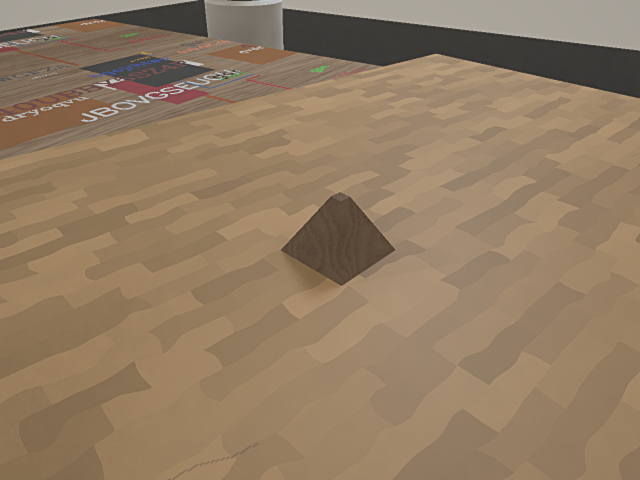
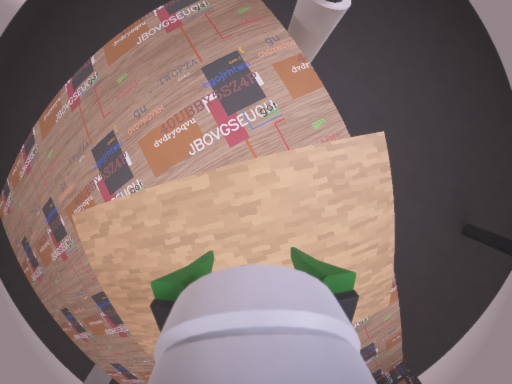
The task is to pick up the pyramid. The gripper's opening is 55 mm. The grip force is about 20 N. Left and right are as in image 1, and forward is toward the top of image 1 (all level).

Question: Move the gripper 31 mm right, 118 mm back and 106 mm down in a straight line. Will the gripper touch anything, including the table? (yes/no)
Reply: no
